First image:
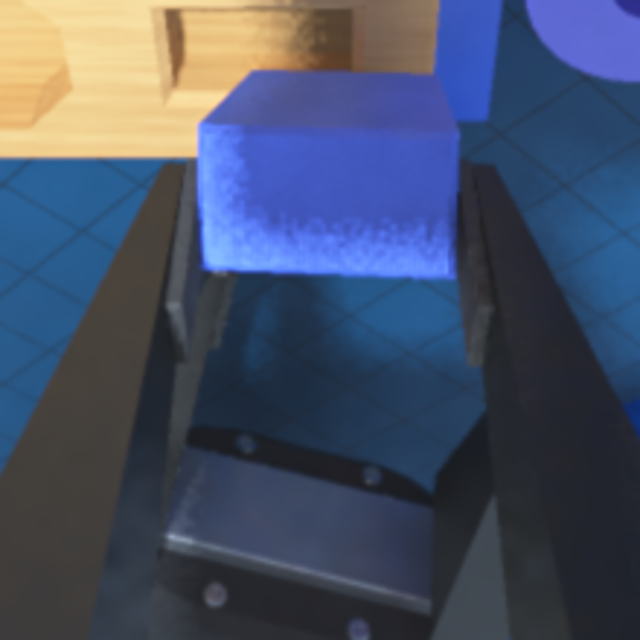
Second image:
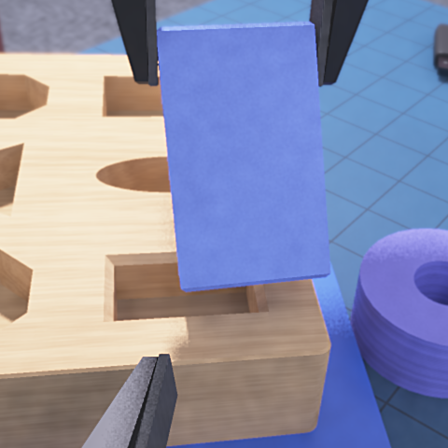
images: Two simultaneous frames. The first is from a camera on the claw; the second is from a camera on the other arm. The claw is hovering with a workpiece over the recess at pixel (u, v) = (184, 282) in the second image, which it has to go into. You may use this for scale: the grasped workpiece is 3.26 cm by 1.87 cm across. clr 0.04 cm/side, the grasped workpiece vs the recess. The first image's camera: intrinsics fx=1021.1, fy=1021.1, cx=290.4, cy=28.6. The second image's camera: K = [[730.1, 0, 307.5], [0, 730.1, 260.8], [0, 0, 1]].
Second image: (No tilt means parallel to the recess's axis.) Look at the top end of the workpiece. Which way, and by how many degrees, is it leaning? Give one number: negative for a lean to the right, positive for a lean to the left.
+7°
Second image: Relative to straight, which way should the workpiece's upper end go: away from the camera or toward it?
Its upper end should go toward the camera.
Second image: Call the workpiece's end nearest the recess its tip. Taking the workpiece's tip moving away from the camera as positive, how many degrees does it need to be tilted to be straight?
32°
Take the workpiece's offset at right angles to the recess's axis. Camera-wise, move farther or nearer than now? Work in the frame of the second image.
Farther
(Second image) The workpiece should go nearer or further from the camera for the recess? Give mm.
Further, 7 mm.
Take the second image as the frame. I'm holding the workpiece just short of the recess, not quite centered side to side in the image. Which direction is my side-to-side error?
Rightward.
